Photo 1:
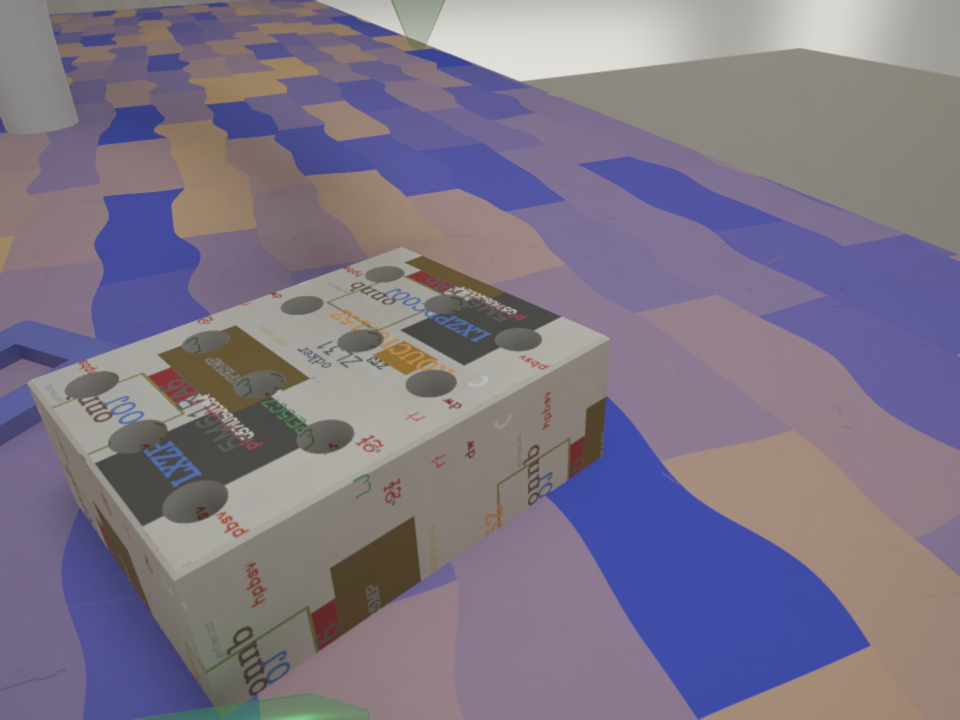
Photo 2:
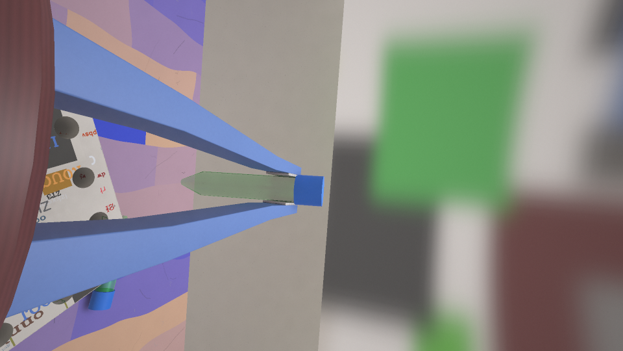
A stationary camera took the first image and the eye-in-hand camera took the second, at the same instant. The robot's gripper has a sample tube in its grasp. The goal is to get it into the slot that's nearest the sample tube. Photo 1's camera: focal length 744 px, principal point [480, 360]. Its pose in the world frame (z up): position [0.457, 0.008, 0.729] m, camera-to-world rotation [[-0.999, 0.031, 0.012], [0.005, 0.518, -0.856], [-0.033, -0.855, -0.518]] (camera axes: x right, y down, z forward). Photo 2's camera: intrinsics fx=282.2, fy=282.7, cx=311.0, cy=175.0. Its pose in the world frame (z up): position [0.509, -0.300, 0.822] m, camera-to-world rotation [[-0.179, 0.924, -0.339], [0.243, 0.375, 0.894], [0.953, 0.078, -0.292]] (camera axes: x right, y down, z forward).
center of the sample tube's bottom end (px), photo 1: [417, 46]
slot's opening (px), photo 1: [431, 383]
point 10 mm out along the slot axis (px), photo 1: [428, 352]
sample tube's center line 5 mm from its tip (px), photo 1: [417, 23]
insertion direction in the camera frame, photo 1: [0.03, 0.86, 0.52]
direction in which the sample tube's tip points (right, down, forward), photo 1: [-0.05, 0.75, 0.65]
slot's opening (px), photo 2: [83, 177]
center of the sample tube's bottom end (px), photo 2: [182, 181]
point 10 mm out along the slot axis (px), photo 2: [94, 178]
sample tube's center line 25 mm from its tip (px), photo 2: [224, 184]
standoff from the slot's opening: 85.9 mm
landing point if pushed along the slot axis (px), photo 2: [76, 171]
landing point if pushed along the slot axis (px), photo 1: [440, 371]
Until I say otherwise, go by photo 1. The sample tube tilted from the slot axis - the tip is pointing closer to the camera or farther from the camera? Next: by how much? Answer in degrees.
10° farther
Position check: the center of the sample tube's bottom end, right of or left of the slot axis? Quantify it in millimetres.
2.9 mm right
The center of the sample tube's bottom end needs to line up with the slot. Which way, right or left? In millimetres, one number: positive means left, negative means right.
2.9
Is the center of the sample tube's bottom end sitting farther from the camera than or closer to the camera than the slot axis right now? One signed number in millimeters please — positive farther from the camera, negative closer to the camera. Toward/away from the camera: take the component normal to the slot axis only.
5.8
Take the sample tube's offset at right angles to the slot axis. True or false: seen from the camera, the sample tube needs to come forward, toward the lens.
True
